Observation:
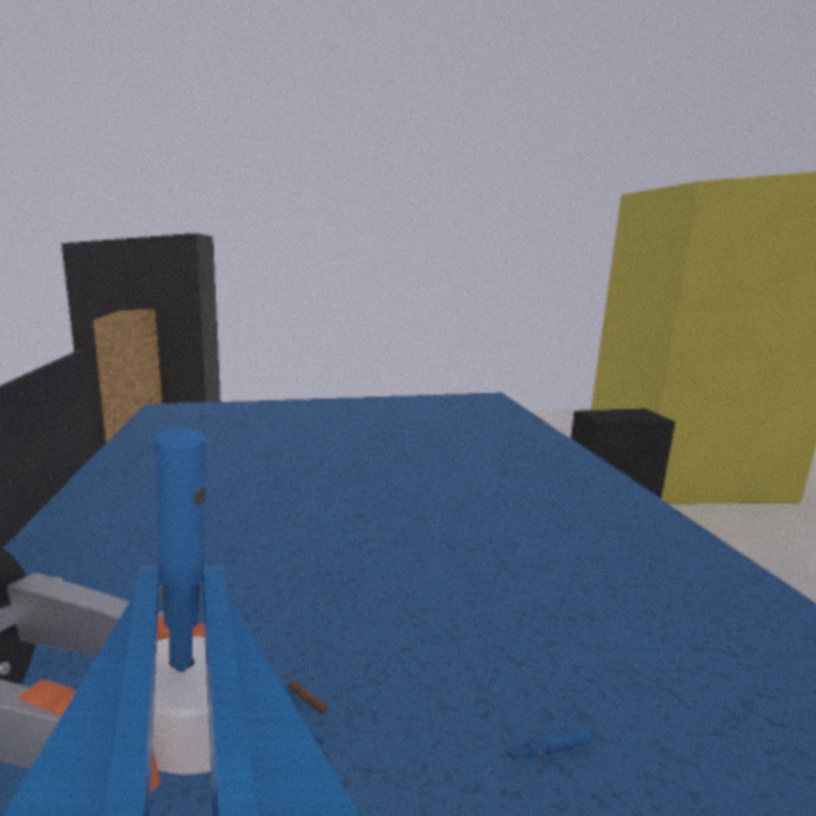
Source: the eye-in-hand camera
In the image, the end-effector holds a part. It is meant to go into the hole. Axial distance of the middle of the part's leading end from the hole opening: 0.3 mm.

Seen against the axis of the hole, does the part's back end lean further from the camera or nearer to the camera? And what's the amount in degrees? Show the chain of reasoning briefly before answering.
If it were straight, the part would be seen about 55° from end-on
It's seen about 49° from end-on
Its back end leans 55 - 49 = 6° nearer to the camera, so its tip points further from the camera
=> Nearer, 6°
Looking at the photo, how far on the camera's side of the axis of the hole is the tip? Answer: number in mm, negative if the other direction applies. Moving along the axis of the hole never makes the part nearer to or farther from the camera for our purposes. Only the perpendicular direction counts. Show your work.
Tip at (181, 669), hole at (181, 661)
Gap along the axis ≈ 0.3 mm
Pushed straight in, it lands at (181, 670)
Its miss has a component of 8.3 px nearer to the camera
Scale that way ≈ 2.24 px/mm
Offset = 8.3 / 2.24 = 3.7 mm
=> 3.7
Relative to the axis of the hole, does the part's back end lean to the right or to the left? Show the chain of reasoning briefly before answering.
Tip at (181, 669)
50 mm back along its center line: (181, 496)
If it were straight, that would be at (173, 487)
The difference has a component of 6.6 px to the right
At about 4.38 px/mm, that's 6.6 / 4.38 = 1.5 mm
Its back end leans asin(1.5 / 50) = 2° that way, so its tip points to the left
=> Right
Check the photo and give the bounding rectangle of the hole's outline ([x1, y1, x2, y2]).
[168, 654, 195, 669]
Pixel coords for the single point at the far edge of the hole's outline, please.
(181, 654)
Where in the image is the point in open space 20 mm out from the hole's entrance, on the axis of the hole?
(179, 594)
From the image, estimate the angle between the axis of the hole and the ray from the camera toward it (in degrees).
56°
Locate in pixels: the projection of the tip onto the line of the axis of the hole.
(181, 660)
